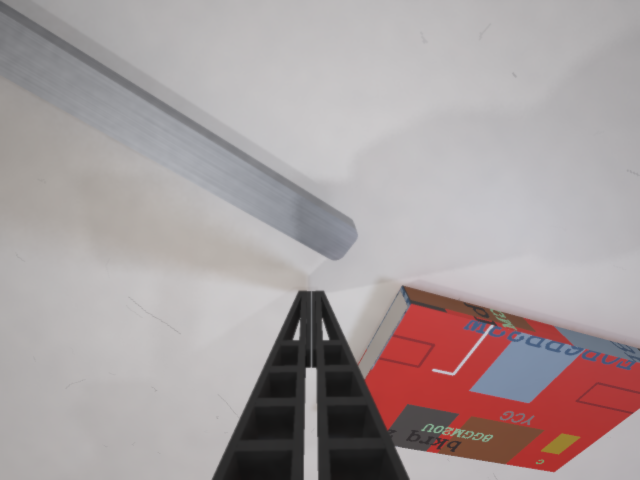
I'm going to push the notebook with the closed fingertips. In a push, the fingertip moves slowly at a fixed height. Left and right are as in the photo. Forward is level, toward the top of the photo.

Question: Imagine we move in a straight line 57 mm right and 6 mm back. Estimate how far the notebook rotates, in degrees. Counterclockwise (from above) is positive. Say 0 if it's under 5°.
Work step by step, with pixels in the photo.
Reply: The push goes from [311, 298] to [453, 309].
In the photo, it goes mostly right.
The center of mass is at [491, 395].
The push's line passes above the center of mass.
Pushing right, above the center of mass, turns it clockwise.
Answer: -12
